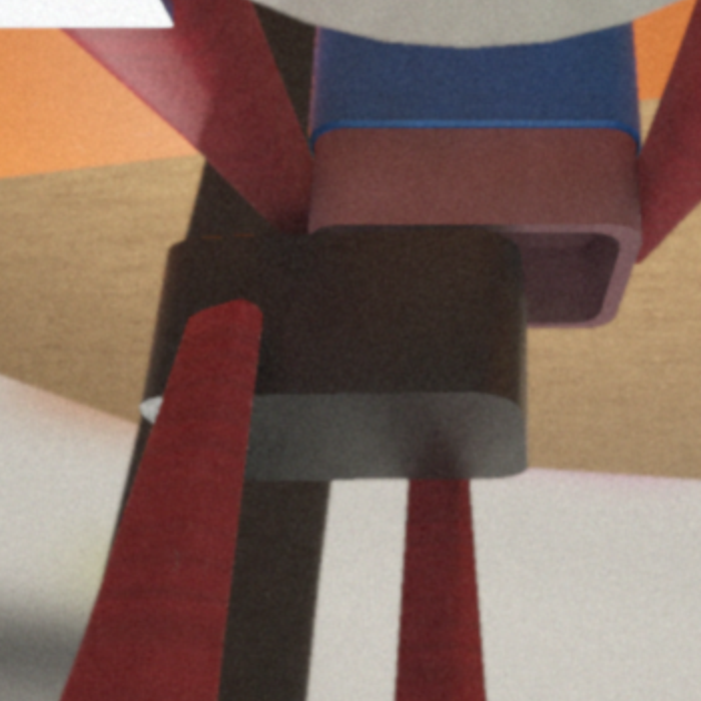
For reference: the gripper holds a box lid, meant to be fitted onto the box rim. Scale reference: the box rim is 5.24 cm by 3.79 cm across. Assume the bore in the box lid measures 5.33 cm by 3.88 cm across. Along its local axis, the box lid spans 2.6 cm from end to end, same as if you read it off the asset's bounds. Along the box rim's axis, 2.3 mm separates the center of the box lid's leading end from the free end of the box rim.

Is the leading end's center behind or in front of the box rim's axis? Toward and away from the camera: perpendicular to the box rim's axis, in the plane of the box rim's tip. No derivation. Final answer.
Behind
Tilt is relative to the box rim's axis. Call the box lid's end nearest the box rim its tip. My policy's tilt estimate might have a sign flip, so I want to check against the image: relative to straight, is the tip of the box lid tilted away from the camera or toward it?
The tip is tilted away from the camera.
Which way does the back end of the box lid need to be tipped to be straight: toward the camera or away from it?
The back end needs to be tipped away from the camera.
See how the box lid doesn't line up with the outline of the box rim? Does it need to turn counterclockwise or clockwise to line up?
clockwise
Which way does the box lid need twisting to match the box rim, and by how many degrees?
Clockwise, 5°
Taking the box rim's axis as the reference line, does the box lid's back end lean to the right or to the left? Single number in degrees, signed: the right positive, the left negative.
-1
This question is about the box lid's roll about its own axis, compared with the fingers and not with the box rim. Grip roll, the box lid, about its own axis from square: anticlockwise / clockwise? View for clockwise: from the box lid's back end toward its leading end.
Clockwise
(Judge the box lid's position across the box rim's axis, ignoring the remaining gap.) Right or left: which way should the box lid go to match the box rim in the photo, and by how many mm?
Right, 19 mm
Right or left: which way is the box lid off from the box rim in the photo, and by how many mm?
Left, 19 mm
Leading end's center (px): [361, 298]
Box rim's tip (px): [475, 282]
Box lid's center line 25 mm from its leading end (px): [350, 435]
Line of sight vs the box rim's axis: 63°
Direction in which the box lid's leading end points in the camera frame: [0.02, -0.93, 0.36]
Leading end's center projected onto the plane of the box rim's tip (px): [362, 286]
